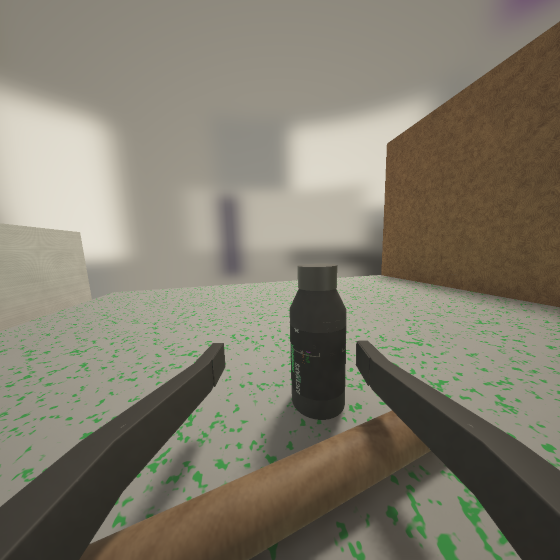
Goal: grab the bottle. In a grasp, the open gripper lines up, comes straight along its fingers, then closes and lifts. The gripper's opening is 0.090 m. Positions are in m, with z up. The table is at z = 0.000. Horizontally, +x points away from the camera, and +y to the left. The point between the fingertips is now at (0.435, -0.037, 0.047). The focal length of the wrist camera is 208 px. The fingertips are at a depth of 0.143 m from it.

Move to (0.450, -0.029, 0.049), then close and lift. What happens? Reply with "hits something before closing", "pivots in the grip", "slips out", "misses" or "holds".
hits something before closing
